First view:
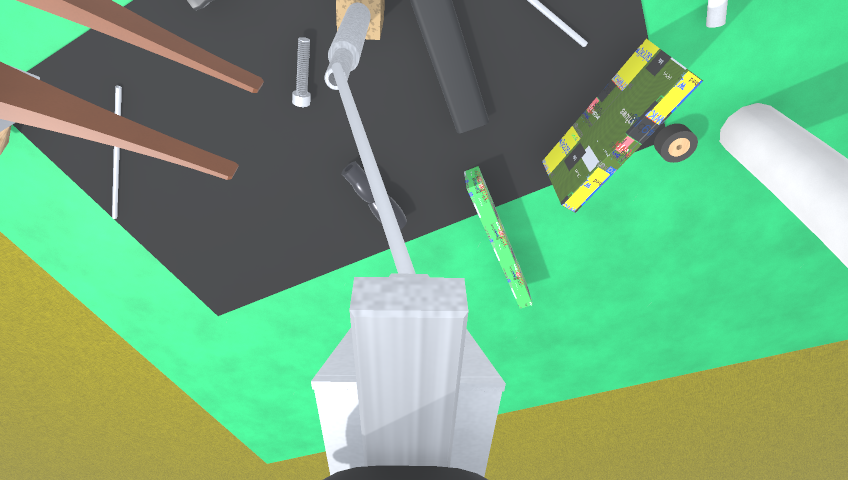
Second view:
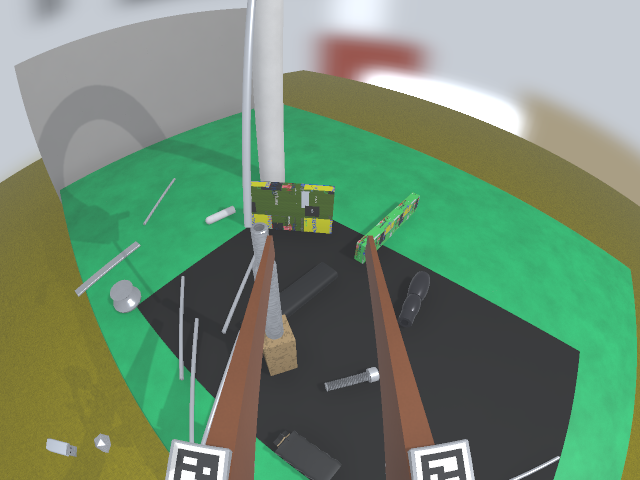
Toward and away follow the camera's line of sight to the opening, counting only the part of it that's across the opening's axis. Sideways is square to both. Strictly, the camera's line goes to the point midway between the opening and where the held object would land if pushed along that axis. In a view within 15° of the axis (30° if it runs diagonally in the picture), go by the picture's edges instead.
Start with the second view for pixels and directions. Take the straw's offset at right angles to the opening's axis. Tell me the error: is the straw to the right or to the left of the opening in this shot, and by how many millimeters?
To the left, 6 millimeters

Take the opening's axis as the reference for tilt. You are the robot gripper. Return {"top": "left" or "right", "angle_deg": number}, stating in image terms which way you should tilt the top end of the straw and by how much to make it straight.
{"top": "left", "angle_deg": 5.4}

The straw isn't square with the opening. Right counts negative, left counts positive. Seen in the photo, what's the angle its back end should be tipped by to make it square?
5.4°

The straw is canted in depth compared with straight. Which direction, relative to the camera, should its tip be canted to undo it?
Away from the camera

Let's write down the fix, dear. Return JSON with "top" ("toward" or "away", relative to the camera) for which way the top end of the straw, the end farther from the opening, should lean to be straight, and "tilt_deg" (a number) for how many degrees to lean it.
{"top": "toward", "tilt_deg": 16.6}
